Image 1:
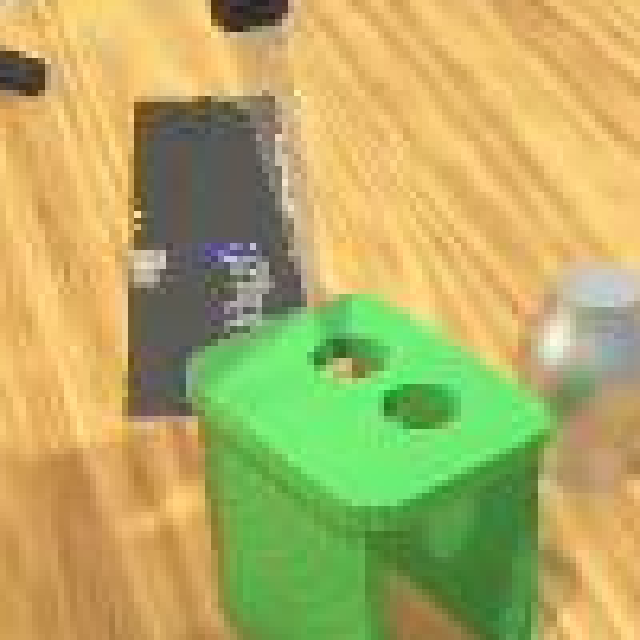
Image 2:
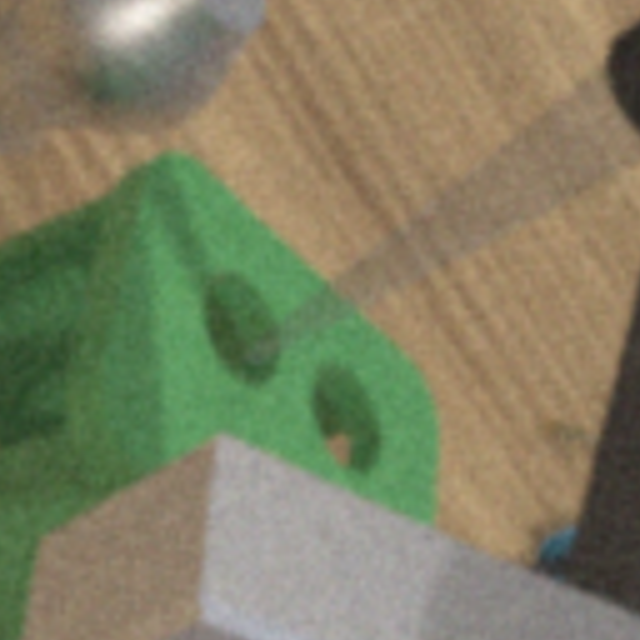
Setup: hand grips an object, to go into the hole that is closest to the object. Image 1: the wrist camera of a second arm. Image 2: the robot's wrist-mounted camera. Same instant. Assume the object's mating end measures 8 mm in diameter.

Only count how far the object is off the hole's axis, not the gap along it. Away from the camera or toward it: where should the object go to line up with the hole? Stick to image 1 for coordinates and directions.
Away from it
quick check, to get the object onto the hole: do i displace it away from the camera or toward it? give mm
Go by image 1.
away from the camera, 2.3 mm
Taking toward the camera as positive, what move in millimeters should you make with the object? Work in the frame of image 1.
-2.3 mm
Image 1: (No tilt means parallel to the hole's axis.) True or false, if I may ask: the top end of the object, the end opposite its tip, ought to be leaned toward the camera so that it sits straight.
True
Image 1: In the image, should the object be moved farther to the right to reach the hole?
Yes
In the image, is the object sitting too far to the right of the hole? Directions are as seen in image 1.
No
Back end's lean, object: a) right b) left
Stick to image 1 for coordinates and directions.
b
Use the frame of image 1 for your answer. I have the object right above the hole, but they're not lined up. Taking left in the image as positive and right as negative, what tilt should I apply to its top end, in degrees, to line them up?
-9°
